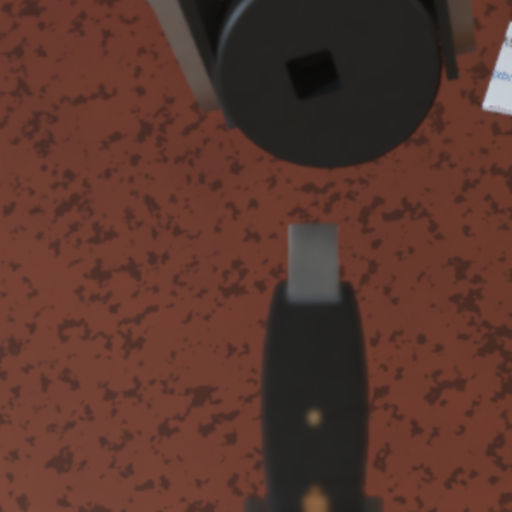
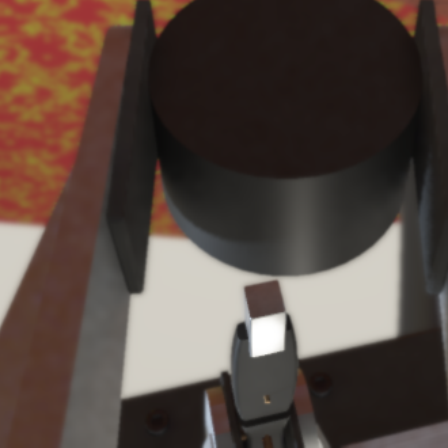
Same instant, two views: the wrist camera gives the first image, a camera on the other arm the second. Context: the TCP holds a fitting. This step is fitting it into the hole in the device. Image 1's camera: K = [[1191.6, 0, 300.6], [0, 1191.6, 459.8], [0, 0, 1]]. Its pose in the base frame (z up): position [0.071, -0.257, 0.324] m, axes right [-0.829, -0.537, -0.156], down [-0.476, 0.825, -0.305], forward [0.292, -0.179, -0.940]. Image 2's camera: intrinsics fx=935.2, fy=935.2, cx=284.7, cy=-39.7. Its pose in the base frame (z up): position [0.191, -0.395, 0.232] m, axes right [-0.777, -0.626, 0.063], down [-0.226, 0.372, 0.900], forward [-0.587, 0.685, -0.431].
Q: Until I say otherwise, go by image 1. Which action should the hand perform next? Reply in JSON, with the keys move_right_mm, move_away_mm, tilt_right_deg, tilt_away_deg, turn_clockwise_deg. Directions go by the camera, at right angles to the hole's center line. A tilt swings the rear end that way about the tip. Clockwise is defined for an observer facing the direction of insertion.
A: {"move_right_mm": 0.3, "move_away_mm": -1.4, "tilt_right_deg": 0, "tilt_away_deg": -1, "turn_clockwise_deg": -17}
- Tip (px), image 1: (313, 241)
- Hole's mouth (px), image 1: (313, 75)
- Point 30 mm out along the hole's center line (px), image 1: (316, 240)
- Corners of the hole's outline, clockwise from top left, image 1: (283, 61), (329, 48), (343, 89), (298, 101)
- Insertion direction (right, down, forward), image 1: [0.00, -0.75, 0.66]
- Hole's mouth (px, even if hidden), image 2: (267, 171)
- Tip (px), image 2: (264, 298)
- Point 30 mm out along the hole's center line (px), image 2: (269, 315)
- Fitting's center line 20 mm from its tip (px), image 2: (264, 368)
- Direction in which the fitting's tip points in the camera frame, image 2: [0.02, -0.74, -0.68]
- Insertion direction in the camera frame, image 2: [0.01, -0.75, -0.66]
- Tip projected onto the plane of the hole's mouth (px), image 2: (262, 160)
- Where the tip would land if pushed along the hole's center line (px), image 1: (311, 86)
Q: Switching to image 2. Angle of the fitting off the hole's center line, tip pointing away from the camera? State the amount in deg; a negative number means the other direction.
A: -1
